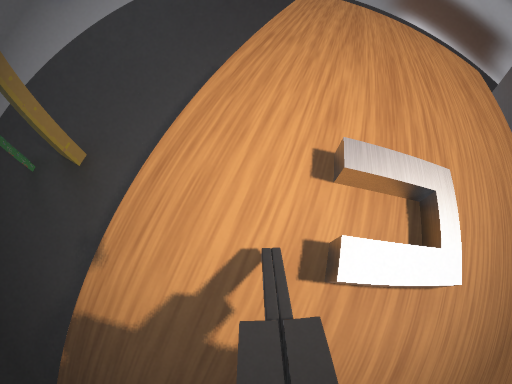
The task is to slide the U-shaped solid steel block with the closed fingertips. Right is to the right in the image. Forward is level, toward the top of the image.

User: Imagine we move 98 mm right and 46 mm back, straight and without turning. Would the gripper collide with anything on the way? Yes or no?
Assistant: Yes

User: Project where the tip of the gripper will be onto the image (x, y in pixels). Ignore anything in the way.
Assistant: (404, 304)

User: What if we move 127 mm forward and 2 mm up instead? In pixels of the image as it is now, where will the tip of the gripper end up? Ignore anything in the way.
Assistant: (266, 105)

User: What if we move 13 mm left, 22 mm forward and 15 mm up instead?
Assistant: (250, 213)

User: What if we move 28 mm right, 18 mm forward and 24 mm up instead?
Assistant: (322, 214)

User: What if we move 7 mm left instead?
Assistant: (259, 253)

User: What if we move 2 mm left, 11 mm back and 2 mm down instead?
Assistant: (267, 270)
